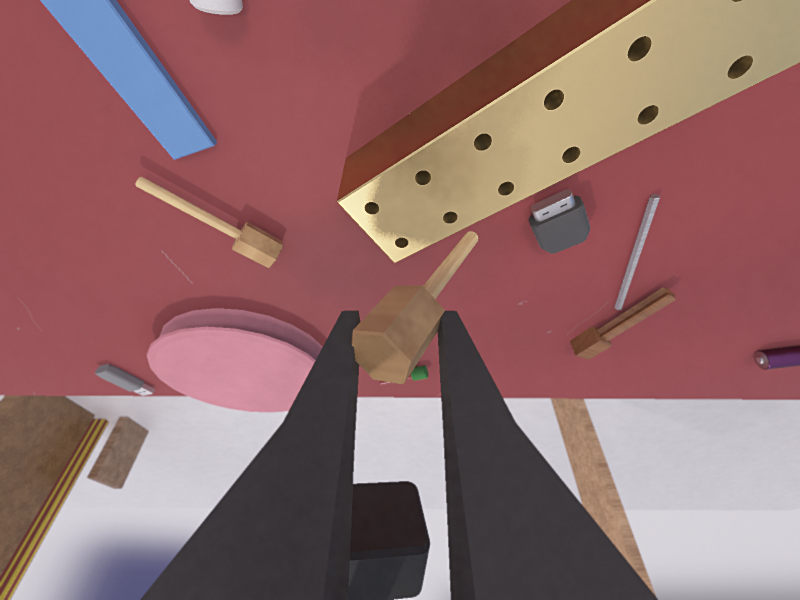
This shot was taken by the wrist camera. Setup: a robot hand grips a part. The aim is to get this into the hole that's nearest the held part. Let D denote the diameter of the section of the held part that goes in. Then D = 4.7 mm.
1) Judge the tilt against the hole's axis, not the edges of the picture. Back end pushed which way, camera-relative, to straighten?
Away from the camera.

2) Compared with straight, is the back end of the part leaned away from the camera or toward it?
Toward the camera

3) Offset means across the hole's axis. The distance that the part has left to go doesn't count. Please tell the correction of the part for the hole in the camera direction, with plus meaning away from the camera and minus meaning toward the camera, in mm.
+1.2 mm

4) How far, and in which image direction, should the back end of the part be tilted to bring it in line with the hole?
23.2° to the right

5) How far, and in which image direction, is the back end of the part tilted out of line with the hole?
23.2° to the left

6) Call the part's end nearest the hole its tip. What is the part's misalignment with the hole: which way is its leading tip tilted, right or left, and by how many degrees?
Right, 23.2 degrees

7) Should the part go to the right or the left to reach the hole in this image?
The left

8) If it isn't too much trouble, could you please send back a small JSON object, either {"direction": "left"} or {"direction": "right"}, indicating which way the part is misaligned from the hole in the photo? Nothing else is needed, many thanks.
{"direction": "right"}
